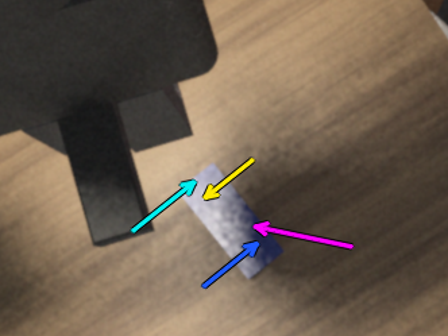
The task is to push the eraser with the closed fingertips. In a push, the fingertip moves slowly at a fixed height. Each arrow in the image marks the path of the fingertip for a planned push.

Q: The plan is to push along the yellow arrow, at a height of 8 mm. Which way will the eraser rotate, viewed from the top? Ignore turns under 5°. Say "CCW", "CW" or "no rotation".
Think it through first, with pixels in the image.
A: The push goes from (252, 160) to (205, 197).
In the image, it goes mostly left.
The center of mass is at (231, 221).
The push's line passes above the center of mass.
Pushing left, above the center of mass, turns it counterclockwise.
Answer: CCW
